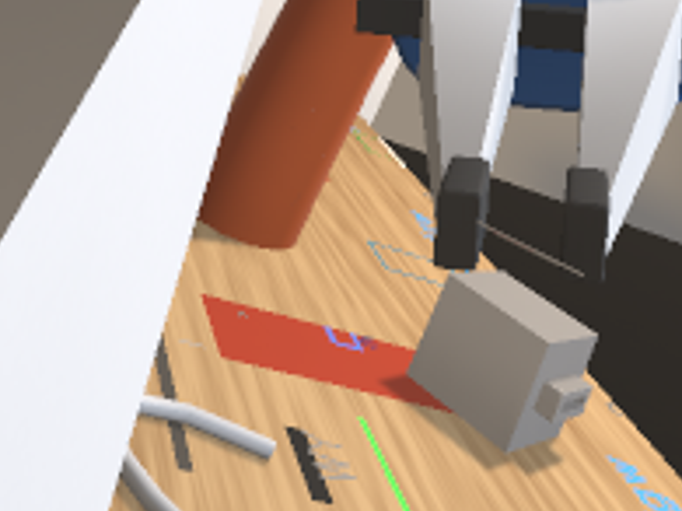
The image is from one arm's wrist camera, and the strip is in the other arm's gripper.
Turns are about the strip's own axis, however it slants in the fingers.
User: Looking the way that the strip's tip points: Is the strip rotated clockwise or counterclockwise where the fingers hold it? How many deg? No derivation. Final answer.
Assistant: 19° counterclockwise
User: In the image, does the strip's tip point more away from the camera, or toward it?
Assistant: toward
